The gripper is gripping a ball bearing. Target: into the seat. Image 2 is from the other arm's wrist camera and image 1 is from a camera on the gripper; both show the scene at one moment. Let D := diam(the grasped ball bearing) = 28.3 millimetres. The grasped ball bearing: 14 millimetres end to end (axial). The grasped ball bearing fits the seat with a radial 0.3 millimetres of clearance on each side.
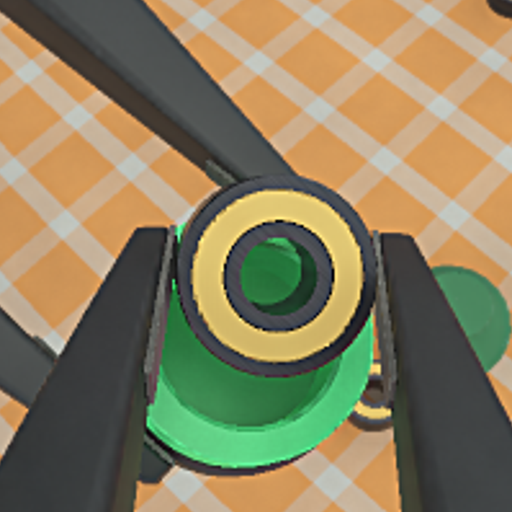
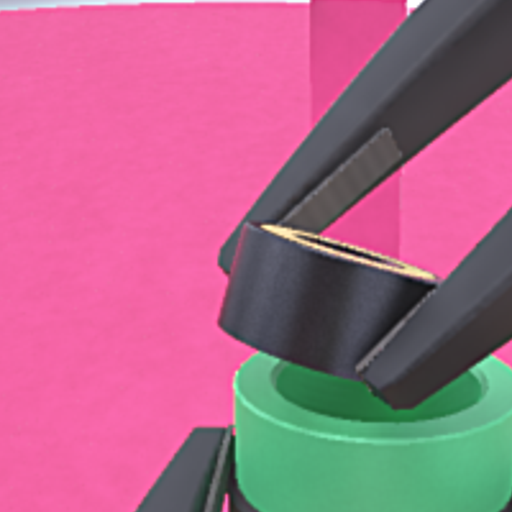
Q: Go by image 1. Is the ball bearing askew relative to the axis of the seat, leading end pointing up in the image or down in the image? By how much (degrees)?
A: up, 18°

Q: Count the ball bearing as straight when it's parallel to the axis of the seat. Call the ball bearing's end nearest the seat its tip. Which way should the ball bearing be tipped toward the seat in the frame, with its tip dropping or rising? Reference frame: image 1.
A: dropping

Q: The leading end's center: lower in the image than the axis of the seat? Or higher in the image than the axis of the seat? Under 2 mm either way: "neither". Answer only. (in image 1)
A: higher
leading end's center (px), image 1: (266,269)
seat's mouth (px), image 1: (248,333)
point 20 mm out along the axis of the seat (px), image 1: (269,309)
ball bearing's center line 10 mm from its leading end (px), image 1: (275,274)
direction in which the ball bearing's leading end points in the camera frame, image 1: [-0.17, -0.01, 0.98]
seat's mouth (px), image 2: (379,376)
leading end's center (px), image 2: (318,349)
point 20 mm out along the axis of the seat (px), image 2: (385,237)
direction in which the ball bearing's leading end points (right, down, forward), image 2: [-0.30, 0.93, 0.21]
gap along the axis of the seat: 5.4 mm
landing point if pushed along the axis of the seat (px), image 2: (318,386)
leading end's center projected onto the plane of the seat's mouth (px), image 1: (261,277)

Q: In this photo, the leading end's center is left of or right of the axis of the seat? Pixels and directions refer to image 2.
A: left

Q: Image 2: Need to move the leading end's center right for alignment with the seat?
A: yes

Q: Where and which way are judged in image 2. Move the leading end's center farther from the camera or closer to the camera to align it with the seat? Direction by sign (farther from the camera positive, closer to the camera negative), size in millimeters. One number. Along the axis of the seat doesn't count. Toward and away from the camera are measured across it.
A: 4.2
